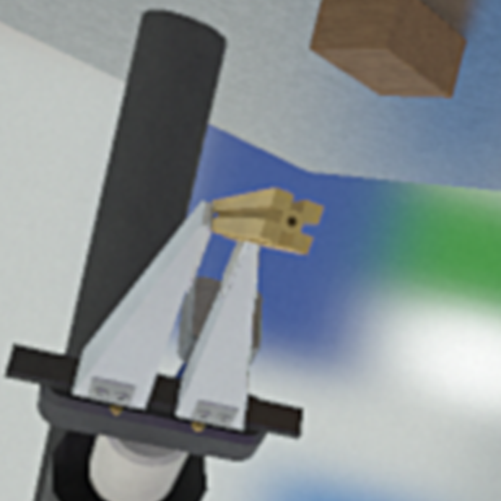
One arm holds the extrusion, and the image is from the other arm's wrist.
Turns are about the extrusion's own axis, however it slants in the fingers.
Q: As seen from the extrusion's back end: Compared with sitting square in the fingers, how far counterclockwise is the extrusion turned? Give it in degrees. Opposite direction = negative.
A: 4.9
